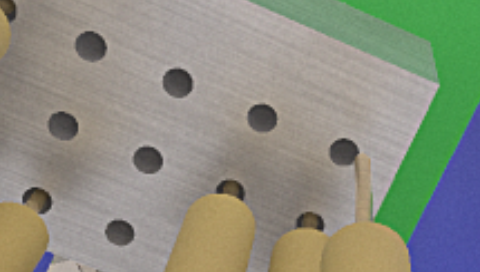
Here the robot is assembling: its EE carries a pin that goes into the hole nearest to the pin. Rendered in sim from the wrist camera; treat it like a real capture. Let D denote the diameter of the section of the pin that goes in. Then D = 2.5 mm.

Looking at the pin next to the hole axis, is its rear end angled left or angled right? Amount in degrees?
0.7 degrees right
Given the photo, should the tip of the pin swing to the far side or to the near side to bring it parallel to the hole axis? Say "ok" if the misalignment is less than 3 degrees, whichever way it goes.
ok
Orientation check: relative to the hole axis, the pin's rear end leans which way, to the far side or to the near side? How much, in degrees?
0.3 degrees to the near side
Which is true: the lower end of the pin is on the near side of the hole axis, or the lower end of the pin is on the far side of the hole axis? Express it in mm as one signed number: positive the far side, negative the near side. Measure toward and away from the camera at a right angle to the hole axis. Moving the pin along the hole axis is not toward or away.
-2
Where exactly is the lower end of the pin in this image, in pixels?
(362, 153)
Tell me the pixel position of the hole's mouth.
(343, 152)
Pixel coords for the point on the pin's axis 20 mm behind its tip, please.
(363, 203)
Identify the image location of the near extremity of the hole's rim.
(344, 138)
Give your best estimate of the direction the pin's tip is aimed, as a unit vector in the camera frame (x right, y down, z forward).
[-0.03, -0.41, 0.91]
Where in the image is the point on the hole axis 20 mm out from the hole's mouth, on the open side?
(341, 201)
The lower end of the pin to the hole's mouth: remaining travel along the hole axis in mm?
5 mm
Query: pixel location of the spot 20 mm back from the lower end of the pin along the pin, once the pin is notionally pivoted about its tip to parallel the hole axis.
(361, 204)
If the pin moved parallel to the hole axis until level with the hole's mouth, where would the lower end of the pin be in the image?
(362, 141)
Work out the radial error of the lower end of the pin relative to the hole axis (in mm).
3
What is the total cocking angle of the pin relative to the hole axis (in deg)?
0.8
